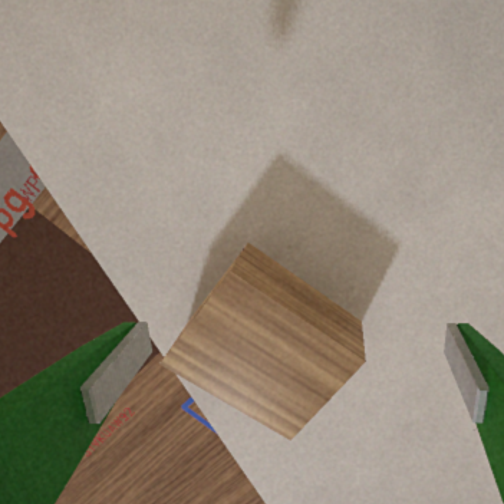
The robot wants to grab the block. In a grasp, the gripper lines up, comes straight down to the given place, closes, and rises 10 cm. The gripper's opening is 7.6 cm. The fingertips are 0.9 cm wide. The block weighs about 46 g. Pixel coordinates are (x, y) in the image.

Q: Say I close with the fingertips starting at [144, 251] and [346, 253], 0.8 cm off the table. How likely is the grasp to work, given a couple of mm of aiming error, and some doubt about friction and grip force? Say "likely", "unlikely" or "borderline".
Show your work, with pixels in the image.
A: Way in: clear.
The fingers overlap it by 2.0 cm from their tips.
They meet a corner or a slope.
That's too steep for friction to hold.
Answer: unlikely
